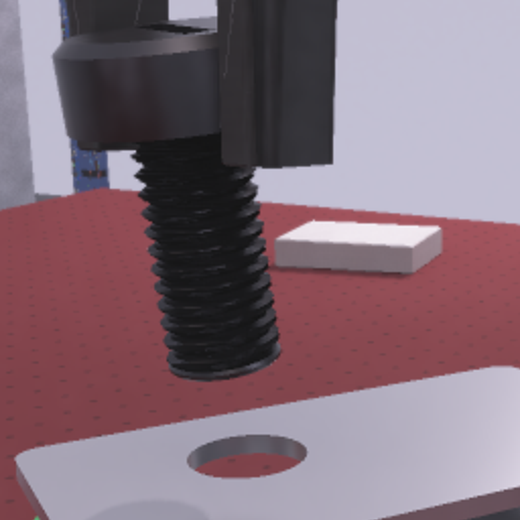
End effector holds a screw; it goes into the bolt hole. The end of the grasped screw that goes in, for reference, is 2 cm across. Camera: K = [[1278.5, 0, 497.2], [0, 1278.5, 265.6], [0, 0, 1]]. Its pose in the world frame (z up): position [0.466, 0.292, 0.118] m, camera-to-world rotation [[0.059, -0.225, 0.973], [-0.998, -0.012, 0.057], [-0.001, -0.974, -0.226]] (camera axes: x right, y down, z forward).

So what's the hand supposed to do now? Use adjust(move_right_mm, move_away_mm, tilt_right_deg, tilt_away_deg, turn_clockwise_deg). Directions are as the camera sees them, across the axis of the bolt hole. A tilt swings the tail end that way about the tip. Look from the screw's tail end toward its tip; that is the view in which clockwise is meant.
adjust(2.9, 2.0, 6, 2, 0)
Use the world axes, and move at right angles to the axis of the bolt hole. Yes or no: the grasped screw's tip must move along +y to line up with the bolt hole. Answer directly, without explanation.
no
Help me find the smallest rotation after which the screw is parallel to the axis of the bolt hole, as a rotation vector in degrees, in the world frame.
[5, 4, 0]
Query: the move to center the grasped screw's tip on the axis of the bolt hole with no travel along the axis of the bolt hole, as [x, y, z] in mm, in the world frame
[2.7, -2.3, 0.0]
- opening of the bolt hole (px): (247, 455)
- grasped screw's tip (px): (225, 361)
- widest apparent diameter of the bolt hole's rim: 120 px
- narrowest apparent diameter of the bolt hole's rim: 43 px
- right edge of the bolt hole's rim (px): (307, 451)
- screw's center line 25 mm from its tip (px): (203, 222)
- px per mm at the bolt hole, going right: 5.7
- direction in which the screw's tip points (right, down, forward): [0.09, 0.95, 0.28]
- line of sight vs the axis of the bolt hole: 69°
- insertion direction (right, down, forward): [0.00, 0.97, 0.23]
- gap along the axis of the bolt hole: 18.3 mm
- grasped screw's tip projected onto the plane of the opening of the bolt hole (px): (231, 461)
